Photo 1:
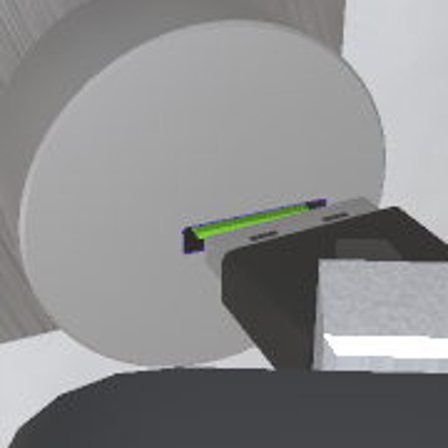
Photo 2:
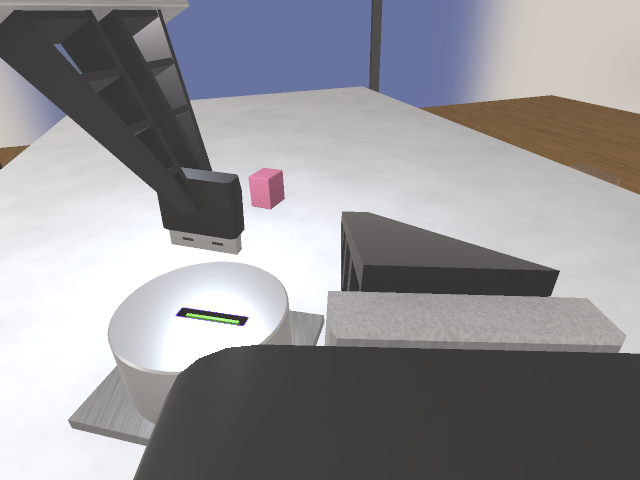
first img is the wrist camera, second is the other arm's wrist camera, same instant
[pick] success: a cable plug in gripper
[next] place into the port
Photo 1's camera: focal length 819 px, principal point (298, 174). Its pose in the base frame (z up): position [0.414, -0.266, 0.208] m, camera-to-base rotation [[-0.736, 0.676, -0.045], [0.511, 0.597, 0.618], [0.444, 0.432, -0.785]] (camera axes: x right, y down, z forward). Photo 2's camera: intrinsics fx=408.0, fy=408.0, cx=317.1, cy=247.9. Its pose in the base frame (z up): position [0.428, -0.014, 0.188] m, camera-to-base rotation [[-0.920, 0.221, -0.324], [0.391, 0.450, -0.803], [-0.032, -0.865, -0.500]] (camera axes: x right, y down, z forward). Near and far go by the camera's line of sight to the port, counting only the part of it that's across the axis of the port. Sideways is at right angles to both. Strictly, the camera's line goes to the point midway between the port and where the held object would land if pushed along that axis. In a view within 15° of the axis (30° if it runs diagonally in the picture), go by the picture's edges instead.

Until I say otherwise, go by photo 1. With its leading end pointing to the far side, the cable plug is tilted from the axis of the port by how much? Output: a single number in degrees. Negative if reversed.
-2.1
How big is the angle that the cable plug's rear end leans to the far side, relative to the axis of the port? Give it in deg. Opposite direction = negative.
+2.1
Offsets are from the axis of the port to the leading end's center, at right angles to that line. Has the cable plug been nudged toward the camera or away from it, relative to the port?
Toward it
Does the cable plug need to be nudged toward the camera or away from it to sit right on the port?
Away from it
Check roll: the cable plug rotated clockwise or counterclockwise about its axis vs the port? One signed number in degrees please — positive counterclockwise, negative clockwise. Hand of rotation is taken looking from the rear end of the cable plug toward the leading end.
0.0
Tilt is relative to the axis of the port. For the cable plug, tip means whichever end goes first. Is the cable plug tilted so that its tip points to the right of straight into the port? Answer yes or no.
no
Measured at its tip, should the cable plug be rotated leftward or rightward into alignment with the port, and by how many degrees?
Rightward, 2.8°
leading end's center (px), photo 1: (287, 227)
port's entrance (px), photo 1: (257, 225)
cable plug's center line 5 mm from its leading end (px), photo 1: (302, 241)
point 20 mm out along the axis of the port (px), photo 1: (300, 277)
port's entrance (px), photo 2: (211, 316)
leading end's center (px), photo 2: (206, 246)
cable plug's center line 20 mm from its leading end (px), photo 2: (201, 204)
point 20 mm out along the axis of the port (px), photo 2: (203, 277)
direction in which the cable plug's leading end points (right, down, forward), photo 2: [-0.03, 0.86, 0.52]
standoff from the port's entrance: 25 mm
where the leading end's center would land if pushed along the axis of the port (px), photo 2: (215, 294)
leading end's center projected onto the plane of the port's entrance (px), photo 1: (231, 164)
